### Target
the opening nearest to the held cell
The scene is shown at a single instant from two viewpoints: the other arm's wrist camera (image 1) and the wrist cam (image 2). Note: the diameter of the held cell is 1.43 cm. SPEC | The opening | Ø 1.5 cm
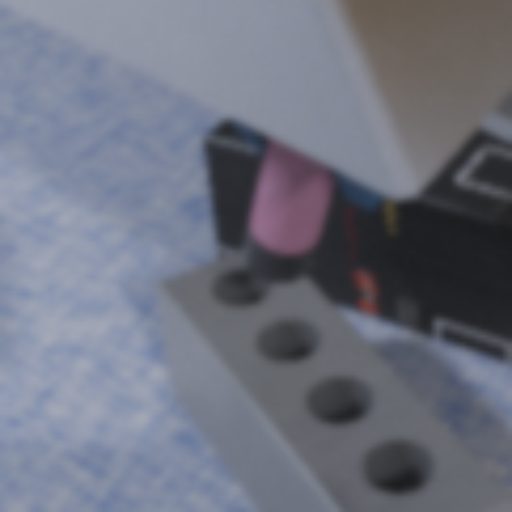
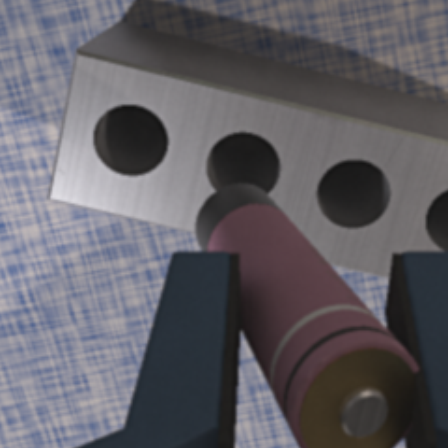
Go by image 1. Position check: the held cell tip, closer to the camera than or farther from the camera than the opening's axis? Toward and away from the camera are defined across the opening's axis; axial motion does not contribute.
closer

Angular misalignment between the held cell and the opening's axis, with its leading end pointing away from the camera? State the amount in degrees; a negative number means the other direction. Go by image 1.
+12

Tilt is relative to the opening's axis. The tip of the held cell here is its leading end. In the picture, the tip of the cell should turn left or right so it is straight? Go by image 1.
right

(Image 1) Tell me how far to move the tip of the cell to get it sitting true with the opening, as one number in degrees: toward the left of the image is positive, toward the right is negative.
-13°

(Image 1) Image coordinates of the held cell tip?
[277, 259]

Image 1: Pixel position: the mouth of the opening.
[288, 340]

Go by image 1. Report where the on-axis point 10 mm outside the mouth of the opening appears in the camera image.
[285, 306]

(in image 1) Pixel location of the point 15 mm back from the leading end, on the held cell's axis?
[289, 211]

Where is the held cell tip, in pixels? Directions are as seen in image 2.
[236, 223]

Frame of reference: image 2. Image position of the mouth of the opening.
[243, 167]

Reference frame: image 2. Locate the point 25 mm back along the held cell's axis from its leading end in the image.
[283, 292]

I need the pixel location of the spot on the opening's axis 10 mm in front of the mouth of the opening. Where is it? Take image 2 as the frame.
[240, 186]

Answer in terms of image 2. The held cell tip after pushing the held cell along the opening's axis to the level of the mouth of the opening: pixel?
[243, 173]

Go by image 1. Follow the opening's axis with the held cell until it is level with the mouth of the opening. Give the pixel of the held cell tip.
[284, 342]

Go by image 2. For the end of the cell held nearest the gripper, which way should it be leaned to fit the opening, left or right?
left

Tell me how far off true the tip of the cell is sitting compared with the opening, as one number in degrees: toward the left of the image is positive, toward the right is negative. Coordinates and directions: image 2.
17°
